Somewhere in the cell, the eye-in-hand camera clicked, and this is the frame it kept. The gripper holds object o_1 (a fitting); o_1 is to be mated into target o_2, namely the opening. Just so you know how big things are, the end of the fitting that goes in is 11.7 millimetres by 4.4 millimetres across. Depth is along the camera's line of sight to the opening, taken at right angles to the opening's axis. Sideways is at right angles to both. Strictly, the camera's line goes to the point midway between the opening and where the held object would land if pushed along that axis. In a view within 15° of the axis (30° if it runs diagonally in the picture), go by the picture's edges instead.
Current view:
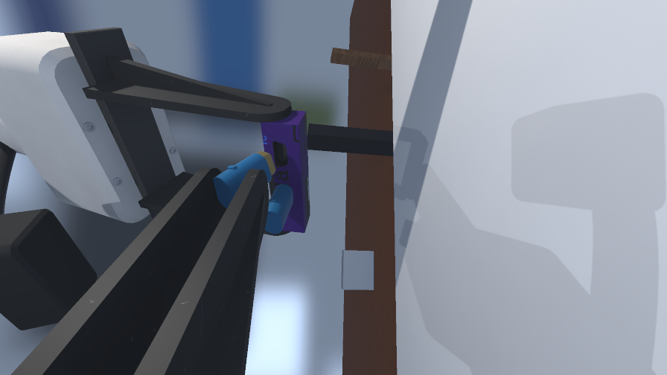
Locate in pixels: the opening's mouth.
(280, 155)

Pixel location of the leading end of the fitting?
(270, 162)

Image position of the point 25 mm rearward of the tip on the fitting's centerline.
(226, 191)

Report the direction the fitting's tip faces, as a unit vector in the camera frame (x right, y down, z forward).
[0.44, -0.50, 0.75]

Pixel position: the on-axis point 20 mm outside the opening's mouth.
(266, 179)

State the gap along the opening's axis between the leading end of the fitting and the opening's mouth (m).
0.009 m

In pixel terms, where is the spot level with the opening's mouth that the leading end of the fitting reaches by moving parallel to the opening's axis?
(275, 152)

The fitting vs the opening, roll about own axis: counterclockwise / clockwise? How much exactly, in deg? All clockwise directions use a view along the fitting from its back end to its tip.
counterclockwise, 14.4 degrees

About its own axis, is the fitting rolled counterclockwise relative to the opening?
yes
